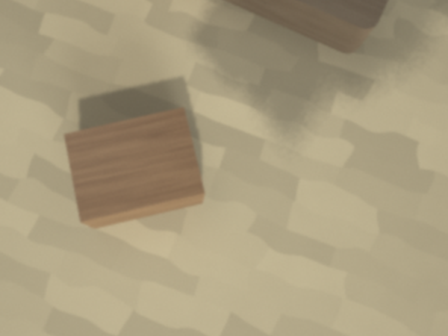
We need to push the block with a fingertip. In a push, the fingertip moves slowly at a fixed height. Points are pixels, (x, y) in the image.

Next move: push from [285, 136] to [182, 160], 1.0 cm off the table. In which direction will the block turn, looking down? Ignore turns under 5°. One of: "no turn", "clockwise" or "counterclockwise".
no turn
